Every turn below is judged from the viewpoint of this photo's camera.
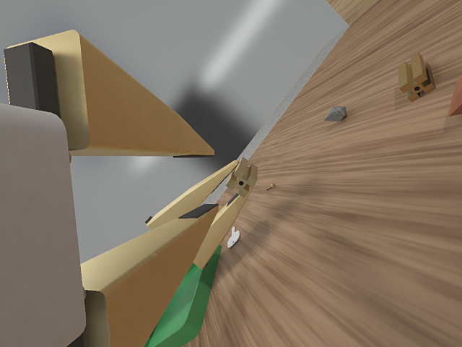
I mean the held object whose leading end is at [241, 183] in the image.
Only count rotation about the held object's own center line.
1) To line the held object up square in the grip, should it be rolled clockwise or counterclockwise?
clockwise
